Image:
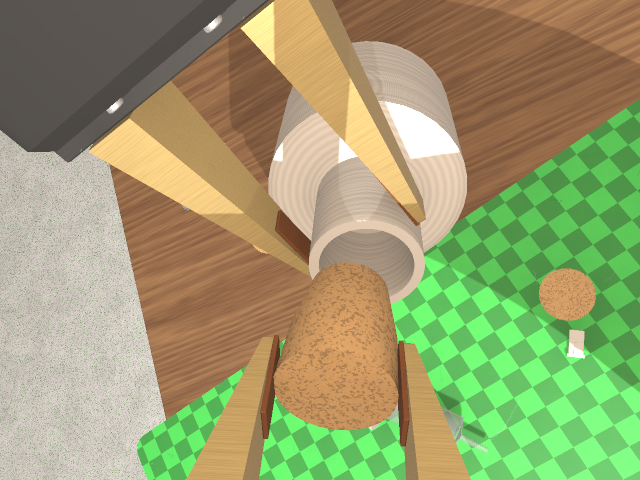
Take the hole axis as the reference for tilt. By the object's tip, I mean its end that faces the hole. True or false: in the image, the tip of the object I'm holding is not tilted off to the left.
True
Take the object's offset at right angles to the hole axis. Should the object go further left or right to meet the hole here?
right
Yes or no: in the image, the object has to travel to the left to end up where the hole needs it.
No
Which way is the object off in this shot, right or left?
It's off to the left.
